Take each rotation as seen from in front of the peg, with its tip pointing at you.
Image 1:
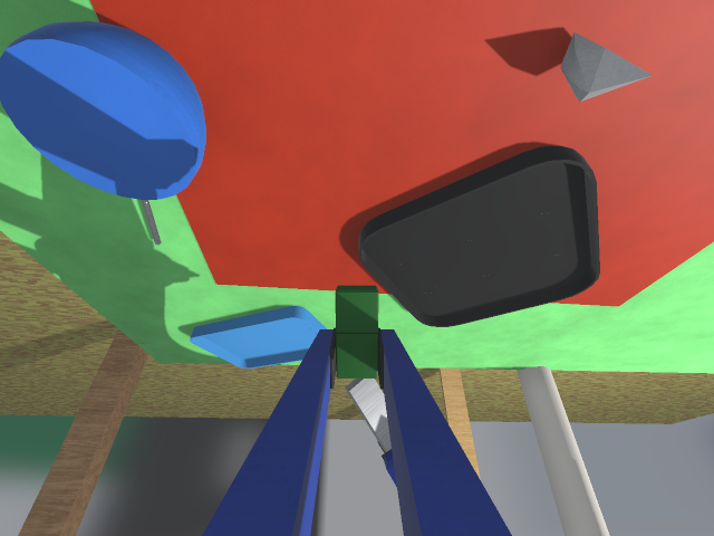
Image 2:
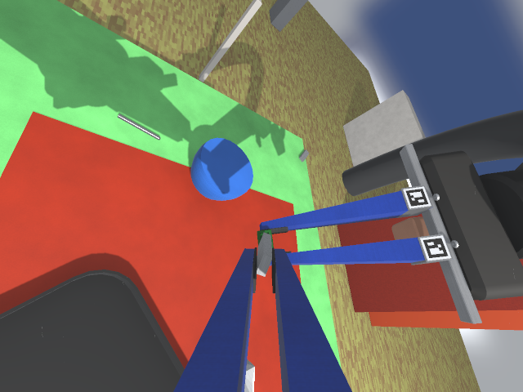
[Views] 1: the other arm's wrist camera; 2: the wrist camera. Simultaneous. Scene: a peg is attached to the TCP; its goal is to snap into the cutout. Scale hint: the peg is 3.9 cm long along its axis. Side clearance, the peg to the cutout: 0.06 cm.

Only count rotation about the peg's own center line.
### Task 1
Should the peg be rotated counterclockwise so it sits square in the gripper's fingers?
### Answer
No
